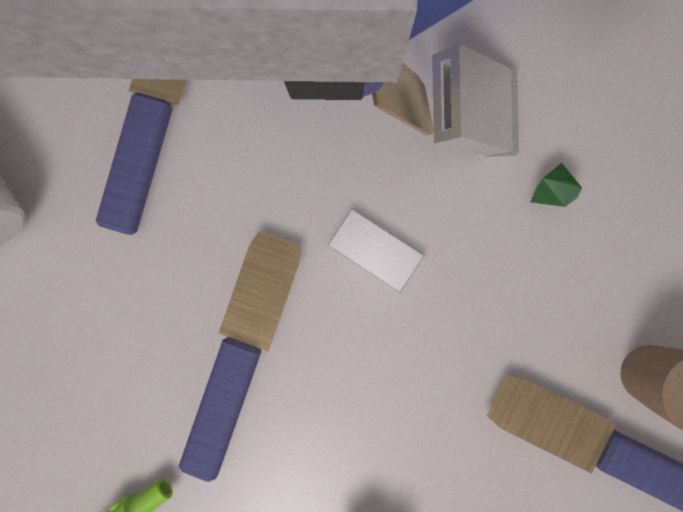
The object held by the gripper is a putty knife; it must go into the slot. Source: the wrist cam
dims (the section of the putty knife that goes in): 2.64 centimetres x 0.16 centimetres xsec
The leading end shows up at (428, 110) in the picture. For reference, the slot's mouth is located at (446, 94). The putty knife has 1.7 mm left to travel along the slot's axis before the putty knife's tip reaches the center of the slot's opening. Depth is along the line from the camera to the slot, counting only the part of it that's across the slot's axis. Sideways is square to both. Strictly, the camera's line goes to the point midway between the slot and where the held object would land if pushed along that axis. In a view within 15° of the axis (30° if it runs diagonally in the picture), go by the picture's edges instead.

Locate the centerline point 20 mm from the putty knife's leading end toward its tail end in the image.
(410, 96)
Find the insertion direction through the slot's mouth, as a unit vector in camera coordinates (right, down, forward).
[0.75, -0.01, 0.66]
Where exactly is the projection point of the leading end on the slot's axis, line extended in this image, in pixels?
(443, 93)
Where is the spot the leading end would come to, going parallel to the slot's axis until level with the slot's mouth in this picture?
(431, 110)
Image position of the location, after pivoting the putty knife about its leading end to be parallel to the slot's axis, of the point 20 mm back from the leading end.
(397, 100)
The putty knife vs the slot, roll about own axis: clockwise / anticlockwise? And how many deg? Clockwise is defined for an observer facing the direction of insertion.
10 deg anticlockwise
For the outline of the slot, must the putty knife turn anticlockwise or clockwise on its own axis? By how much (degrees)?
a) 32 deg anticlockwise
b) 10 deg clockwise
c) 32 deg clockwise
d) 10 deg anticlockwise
b
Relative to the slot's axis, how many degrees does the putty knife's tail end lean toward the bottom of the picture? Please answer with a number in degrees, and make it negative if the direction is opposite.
-8
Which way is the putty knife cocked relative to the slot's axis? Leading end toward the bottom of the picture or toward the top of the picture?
down
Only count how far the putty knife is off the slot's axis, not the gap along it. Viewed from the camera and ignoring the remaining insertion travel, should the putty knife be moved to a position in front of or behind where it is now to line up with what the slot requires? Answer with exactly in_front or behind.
in_front
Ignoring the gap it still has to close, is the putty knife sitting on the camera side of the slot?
No
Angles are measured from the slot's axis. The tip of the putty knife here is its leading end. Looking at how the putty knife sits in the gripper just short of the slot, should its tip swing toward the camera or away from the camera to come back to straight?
Its tip should swing 15° toward the camera.
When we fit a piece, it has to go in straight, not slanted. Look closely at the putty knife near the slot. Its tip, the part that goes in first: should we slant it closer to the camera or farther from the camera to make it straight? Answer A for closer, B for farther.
A
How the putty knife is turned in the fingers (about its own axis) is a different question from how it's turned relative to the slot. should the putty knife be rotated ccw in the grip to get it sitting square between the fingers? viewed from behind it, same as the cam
no
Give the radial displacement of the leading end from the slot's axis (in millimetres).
9.3
